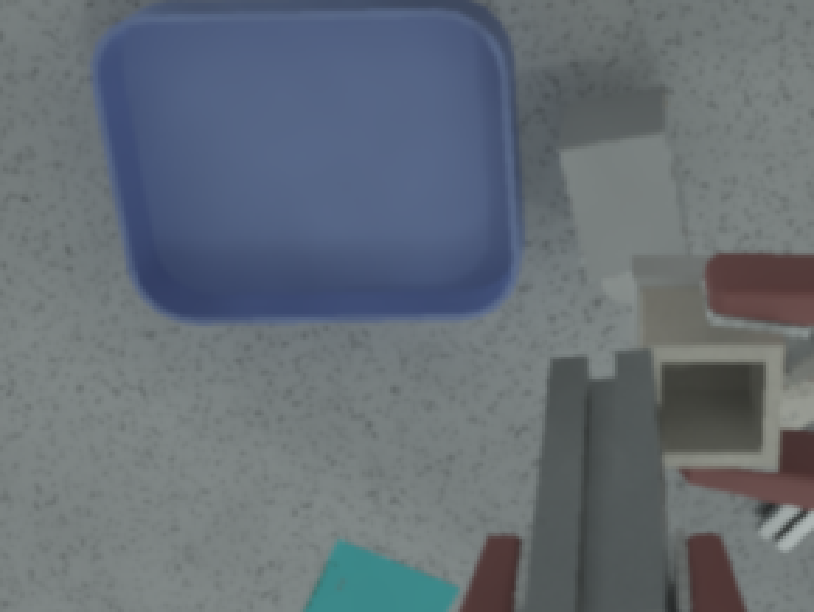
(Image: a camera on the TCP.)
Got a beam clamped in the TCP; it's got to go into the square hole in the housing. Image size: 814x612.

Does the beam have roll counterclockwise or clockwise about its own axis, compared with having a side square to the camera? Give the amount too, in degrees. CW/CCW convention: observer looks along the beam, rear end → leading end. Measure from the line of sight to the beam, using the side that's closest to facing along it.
Counterclockwise, 8 degrees
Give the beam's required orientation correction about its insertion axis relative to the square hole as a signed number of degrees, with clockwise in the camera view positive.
7°
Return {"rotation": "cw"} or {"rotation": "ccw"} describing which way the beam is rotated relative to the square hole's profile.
{"rotation": "ccw"}
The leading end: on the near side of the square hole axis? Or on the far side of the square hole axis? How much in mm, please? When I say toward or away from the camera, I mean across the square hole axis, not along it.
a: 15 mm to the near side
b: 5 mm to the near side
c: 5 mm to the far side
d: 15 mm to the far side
b
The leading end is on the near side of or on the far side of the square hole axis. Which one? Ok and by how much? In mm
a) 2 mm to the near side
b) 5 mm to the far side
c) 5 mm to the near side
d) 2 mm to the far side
c
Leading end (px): (607, 397)
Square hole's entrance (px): (712, 408)
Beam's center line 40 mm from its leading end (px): (604, 561)
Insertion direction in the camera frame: [-0.01, -0.39, 0.92]
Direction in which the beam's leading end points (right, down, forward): [-0.01, -0.39, 0.92]
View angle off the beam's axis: 29 degrees
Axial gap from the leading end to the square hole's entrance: 3 mm
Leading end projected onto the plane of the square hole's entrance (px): (607, 388)
